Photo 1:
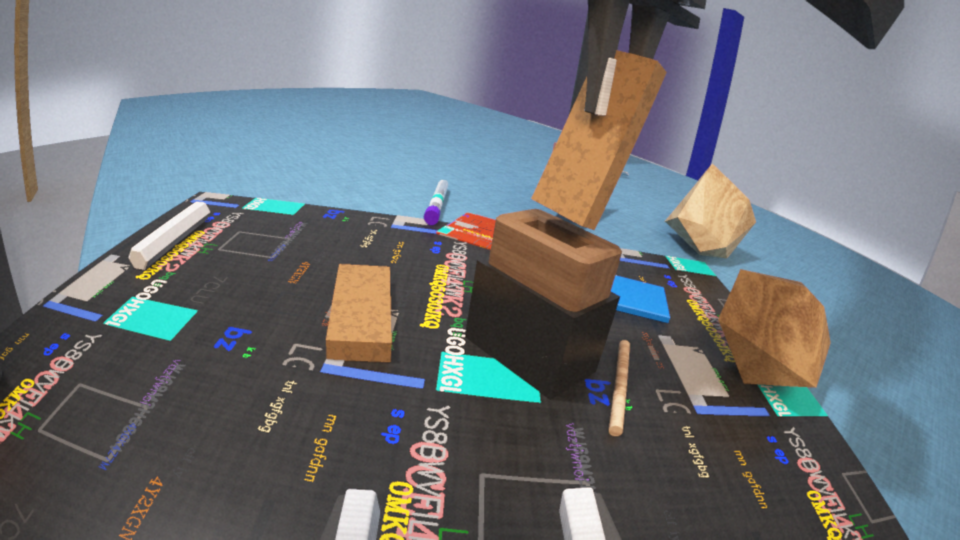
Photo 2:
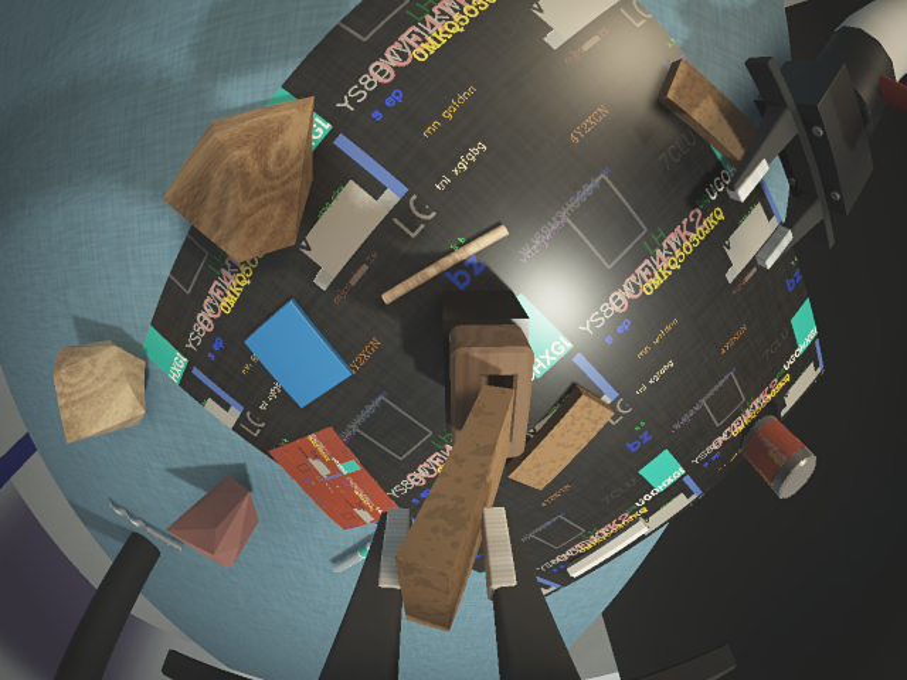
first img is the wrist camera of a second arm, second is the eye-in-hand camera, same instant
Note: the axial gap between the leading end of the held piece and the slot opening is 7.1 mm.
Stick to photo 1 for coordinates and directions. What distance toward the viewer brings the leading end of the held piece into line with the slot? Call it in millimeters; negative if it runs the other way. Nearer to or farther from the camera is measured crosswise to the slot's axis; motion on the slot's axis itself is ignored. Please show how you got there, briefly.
Photo 1: tip at (562, 214), slot at (555, 231)
Photo 2: tip at (496, 421), slot at (496, 411)
Let g be the gap along the axis, d the offset away from photo 1's camera, and s the offset to the right in photo 1
s ≈ 1.1 mm
In photo 1 it looks 6.9 mm out along the axis: 0.94 g + 0.33 d = 6.9
In photo 2 it looks -0.8 mm across the axis (right is positive): -0.93 d - 0.37 s = -0.8
Solving: g = 7.2 mm, d = 0.4 mm
=> 0.4

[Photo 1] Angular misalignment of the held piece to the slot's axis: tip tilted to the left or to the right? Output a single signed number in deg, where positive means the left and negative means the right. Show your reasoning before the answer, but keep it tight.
Tip at (562, 214)
50 mm back along its center line: (615, 98)
If it were straight, that would be at (588, 86)
The difference has a component of 29.7 px to the right
At about 2.68 px/mm, that's 29.7 / 2.68 = 11.1 mm
Its back end leans asin(11.1 / 50) = 13° that way, so its tip points to the left
=> 13

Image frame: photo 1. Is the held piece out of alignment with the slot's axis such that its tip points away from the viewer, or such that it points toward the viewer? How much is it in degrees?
toward, 13 deg

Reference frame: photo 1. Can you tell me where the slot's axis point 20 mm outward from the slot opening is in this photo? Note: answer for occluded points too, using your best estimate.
(566, 182)

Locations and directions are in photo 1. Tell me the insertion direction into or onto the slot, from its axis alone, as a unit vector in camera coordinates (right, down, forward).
[-0.15, 0.89, 0.43]

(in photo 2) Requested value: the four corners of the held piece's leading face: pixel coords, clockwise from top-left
(483, 384), (514, 389), (507, 455), (479, 450)

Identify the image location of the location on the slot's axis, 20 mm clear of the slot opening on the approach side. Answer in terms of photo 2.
(504, 448)

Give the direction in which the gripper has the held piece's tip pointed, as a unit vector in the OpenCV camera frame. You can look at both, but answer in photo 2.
[0.29, -0.34, 0.90]

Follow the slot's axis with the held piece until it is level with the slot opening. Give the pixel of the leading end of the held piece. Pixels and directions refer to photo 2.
(493, 409)

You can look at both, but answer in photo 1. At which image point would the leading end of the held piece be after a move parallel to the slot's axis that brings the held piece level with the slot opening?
(558, 231)

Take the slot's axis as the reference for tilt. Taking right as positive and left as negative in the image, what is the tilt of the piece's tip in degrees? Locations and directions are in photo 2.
17°

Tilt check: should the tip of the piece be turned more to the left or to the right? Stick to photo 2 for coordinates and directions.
left
